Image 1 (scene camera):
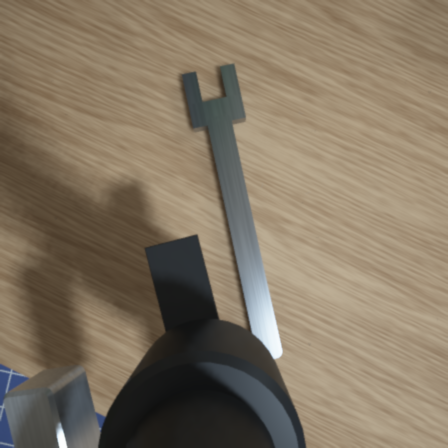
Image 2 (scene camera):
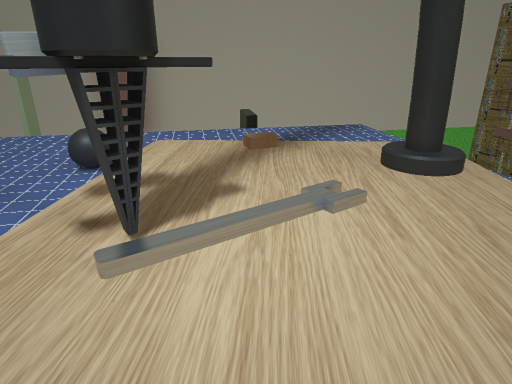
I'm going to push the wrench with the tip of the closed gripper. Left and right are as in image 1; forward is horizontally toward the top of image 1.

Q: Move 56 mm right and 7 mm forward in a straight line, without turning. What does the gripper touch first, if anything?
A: The wrench
